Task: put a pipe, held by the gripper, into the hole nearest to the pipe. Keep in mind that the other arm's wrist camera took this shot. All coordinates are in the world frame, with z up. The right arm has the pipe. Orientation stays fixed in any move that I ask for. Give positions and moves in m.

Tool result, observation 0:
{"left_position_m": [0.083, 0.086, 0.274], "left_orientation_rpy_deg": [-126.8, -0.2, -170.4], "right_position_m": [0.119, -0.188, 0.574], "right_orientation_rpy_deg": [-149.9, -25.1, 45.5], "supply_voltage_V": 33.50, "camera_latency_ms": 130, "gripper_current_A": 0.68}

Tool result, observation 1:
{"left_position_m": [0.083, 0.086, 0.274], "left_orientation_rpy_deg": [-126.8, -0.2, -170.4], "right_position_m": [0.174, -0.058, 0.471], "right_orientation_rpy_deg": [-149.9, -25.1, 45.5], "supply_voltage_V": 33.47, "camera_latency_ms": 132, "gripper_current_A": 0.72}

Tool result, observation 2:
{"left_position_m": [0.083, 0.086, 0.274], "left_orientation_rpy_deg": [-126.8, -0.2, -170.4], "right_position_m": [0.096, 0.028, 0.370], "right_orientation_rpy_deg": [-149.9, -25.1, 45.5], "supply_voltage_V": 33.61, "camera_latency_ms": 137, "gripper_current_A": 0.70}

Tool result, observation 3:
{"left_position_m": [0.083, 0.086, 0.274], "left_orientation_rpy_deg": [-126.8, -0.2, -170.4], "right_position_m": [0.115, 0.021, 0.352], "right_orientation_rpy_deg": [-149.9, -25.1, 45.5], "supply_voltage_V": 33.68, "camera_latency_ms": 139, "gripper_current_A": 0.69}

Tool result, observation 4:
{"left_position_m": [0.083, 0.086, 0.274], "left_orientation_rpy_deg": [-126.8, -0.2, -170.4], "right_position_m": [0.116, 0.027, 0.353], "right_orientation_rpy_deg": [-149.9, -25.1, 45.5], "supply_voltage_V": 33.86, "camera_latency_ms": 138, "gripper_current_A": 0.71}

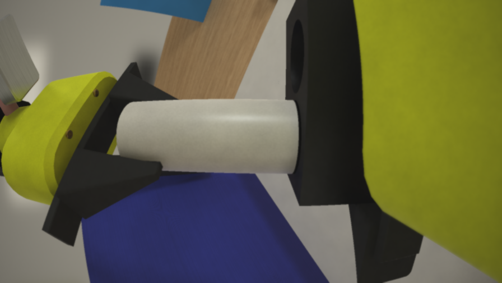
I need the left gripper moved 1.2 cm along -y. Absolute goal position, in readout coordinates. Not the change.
[0.083, 0.074, 0.274]
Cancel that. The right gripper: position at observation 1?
[0.174, -0.058, 0.471]
